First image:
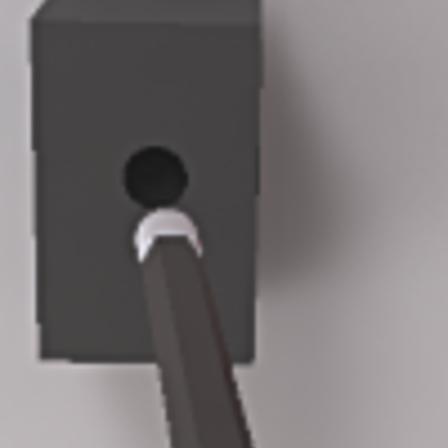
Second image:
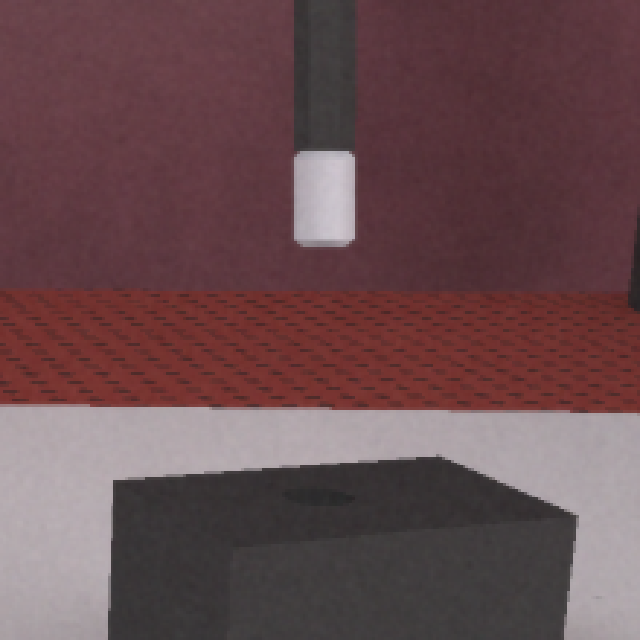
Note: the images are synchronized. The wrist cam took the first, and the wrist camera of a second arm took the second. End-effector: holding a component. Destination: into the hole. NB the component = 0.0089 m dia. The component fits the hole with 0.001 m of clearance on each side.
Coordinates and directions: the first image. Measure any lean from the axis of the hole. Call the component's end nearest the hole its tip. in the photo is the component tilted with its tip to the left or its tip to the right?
left

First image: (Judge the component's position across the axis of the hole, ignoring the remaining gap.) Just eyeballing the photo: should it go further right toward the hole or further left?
It should go further left.

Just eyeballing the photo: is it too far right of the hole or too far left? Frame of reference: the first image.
It's too far right.

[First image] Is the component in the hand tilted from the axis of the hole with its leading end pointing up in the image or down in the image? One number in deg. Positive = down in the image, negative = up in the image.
0
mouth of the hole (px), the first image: [155, 178]
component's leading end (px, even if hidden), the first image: [166, 236]
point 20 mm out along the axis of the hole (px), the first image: [147, 208]
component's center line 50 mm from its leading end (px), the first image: [188, 338]
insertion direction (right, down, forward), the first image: [0.01, -0.39, 0.92]
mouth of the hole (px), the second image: [318, 496]
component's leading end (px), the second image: [323, 245]
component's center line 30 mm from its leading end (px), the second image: [325, 30]
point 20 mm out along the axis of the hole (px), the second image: [328, 364]
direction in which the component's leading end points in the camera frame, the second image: [0.00, 0.96, 0.26]
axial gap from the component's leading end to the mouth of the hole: 36.6 mm
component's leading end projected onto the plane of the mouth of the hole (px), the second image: [305, 490]
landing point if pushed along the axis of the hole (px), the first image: [178, 179]

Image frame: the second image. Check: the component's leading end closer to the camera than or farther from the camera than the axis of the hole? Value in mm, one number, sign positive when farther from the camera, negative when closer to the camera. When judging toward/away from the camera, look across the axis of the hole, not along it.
+3.3

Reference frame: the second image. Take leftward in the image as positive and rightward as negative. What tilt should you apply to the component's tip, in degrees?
4°
